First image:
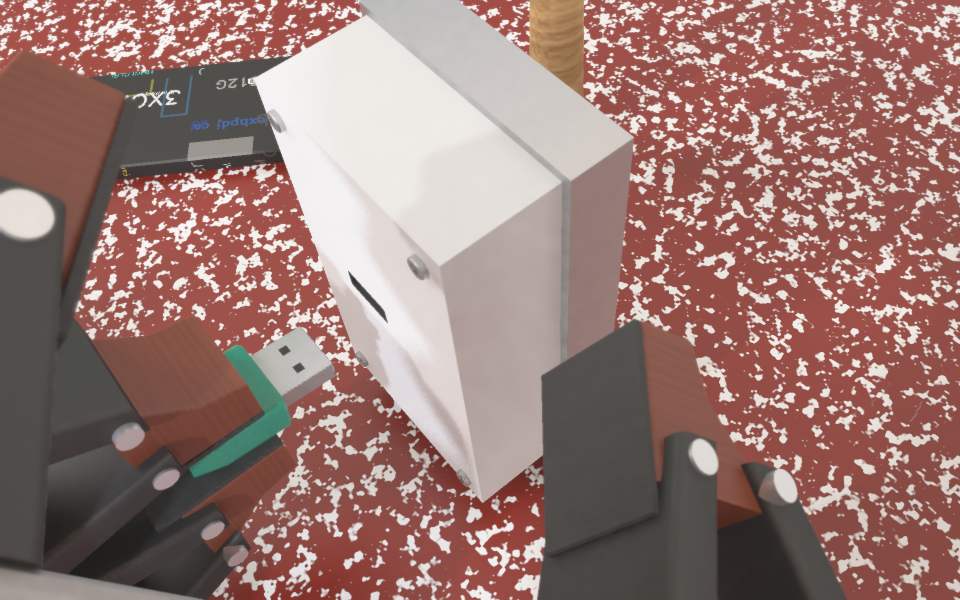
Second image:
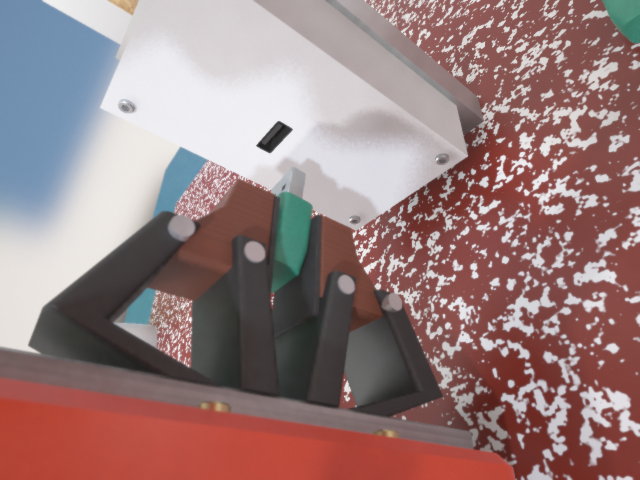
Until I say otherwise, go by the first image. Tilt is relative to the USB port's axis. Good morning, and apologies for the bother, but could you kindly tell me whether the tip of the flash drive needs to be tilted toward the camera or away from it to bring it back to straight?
Toward
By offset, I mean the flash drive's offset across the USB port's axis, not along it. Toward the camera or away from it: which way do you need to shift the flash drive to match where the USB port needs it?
Toward
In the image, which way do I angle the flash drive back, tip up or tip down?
Tip up
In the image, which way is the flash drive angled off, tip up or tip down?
Tip down
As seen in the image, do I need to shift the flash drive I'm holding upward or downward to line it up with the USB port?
upward
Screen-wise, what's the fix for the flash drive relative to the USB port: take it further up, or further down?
Take it further up on the screen.
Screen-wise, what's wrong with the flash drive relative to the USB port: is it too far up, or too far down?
It's too far down on the screen.
